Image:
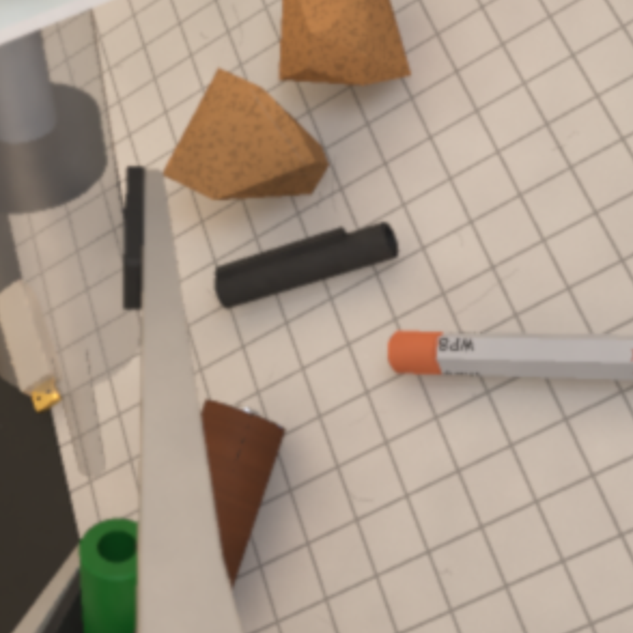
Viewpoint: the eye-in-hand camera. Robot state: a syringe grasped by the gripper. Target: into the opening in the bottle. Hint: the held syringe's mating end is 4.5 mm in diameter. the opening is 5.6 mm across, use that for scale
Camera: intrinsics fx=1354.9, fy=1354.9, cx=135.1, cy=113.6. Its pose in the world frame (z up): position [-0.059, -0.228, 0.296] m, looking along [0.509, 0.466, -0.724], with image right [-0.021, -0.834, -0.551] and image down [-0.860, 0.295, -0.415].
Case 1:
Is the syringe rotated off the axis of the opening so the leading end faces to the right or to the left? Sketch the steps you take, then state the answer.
Leading end at (92, 466)
50 mm back along its center line: (29, 156)
If it were straight, that would be at (74, 153)
The difference has a component of 44.7 px to the left
At about 8.96 px/mm, that's 44.7 / 8.96 = 5.0 mm
Its tail end leans asin(5.0 / 50) = 6° that way, so its leading end points to the right
Answer: Right

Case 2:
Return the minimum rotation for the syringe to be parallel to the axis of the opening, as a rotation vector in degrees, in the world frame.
[5, 1, -2]

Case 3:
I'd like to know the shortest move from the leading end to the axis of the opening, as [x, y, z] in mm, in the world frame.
[-0.2, -2.4, -1.4]

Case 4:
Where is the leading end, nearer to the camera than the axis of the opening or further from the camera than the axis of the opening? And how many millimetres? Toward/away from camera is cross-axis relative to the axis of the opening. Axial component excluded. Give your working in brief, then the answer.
Leading end at (92, 466), opening at (117, 546)
Gap along the axis ≈ 15.5 mm
Pushed straight in, it lands at (96, 545)
Its miss has a component of 2.1 px further from the camera
Scale that way ≈ 5.86 px/mm
Offset = 2.1 / 5.86 = 0.4 mm
Answer: Further, 0.4 mm

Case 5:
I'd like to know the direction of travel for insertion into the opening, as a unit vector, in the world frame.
[-0.45, 0.48, -0.75]

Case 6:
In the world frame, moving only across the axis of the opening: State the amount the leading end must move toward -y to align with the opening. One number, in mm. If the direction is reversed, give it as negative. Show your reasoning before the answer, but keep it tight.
Move to the right ≈ 2.8 mm, along [0.04, -0.83, -0.56]
Move further from the camera ≈ -0.4 mm, along [0.89, 0.28, -0.35]
y: 2.8 × -0.83 + -0.4 × 0.28 = -2.4 mm
Answer: 2.4
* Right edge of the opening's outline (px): (137, 545)
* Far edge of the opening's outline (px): (116, 530)
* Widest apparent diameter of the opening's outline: 40 px
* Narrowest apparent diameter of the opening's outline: 32 px
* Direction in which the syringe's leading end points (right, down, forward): [0.12, 0.83, 0.54]
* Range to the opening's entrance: 19.6 cm
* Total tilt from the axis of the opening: 6 degrees
